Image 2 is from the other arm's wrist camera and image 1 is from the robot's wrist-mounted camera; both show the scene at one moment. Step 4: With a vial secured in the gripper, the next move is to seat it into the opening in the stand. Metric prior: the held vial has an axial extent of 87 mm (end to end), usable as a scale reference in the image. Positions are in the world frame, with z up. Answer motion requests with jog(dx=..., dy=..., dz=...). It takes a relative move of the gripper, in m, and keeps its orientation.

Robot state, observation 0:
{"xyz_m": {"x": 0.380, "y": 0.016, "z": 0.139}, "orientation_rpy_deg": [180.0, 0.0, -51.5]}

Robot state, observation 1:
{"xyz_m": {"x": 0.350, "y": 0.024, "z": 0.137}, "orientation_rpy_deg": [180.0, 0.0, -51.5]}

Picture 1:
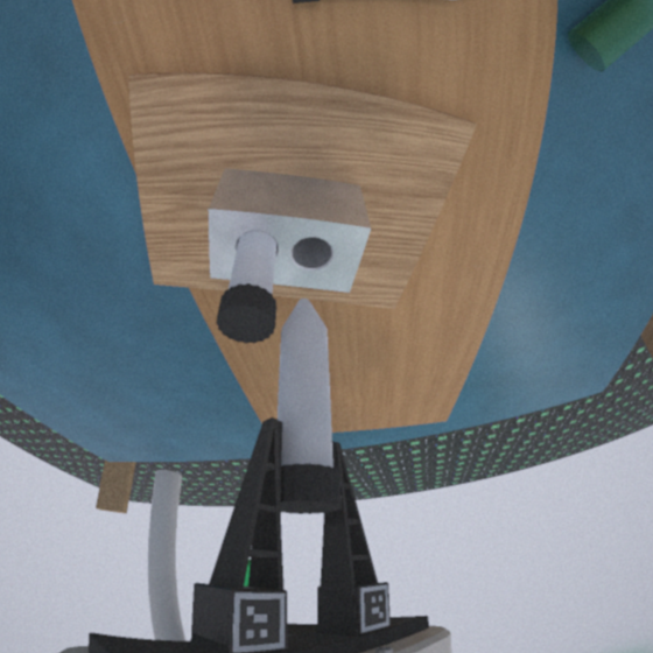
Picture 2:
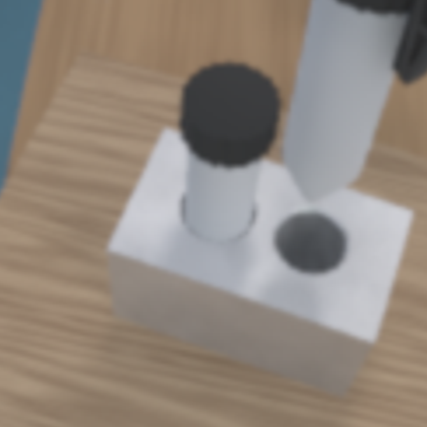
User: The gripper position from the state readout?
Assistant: {"x": 0.350, "y": 0.024, "z": 0.137}
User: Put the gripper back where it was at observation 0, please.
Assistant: jog(dx=0.030, dy=-0.008, dz=0.002)
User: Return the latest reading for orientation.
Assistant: [180.0, 0.0, -51.5]
